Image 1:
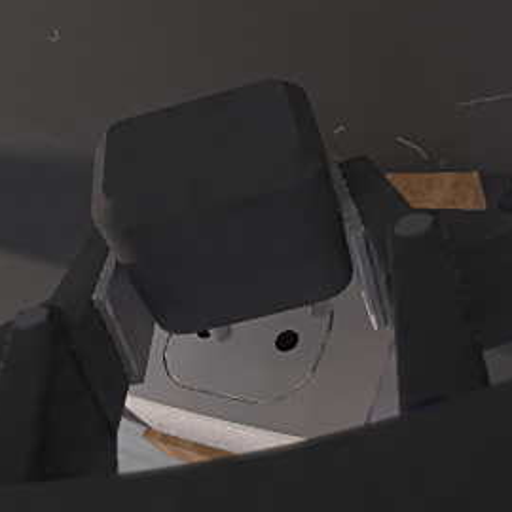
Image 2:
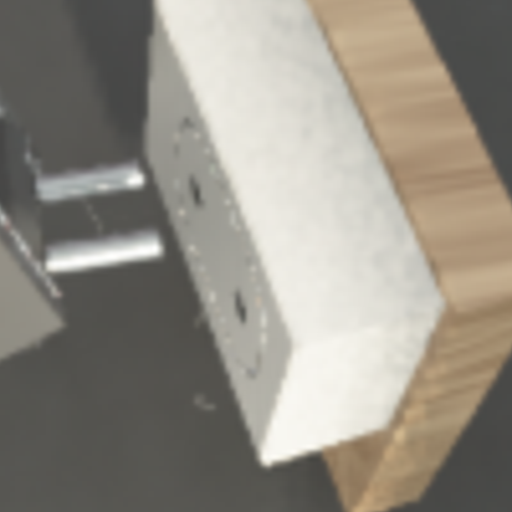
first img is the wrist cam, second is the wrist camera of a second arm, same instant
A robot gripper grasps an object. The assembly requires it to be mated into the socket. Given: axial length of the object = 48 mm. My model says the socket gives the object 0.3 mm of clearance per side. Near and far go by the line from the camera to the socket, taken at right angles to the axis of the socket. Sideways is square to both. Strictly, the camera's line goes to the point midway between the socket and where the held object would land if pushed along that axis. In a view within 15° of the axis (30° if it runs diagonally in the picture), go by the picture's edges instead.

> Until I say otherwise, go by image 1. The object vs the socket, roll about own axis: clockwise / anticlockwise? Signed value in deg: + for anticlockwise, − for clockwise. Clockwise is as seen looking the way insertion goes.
30
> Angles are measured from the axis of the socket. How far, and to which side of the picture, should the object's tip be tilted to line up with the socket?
7° to the right
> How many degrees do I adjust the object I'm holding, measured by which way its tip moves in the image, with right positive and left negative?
7°
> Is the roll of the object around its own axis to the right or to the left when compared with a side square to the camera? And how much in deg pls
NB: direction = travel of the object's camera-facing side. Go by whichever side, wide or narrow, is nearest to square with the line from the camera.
Left, 10 degrees
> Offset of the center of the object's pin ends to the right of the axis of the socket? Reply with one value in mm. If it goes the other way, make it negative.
5.7
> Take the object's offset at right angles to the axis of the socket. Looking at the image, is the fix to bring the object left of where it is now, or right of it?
The fix is to bring it left.
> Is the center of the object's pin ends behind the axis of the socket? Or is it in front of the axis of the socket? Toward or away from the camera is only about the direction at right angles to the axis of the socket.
In front
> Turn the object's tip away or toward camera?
toward
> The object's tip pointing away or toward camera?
away
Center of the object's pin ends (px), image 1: [272, 322]
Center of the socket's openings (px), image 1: [245, 334]
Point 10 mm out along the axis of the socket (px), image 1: [224, 308]
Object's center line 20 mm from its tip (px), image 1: [245, 258]
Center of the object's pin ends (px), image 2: [150, 207]
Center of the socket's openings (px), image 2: [217, 248]
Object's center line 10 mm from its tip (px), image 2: [81, 218]
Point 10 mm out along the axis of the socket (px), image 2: [149, 267]
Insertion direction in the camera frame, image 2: [0.96, -0.26, 0.08]
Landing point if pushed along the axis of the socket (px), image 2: [196, 195]
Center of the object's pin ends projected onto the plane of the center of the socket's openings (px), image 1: [285, 339]
